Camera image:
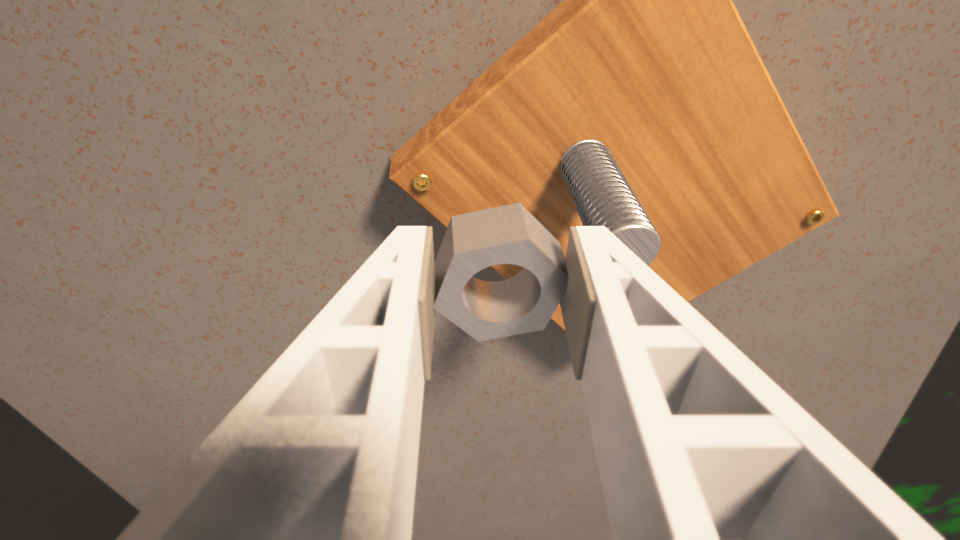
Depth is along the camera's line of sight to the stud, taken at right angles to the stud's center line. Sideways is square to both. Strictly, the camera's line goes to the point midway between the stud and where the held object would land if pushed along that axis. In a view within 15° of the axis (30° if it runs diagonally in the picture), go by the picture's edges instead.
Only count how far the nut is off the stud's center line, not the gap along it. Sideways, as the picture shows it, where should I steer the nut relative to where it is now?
Further right

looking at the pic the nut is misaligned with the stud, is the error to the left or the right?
to the left

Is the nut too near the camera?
Yes
